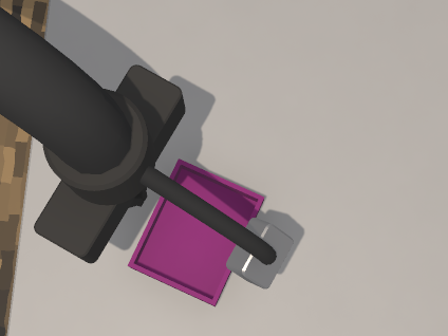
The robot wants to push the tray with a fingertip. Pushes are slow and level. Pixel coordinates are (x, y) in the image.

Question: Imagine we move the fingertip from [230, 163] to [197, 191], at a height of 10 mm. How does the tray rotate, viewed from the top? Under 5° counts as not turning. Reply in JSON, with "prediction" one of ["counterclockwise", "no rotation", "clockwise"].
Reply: {"prediction": "counterclockwise"}
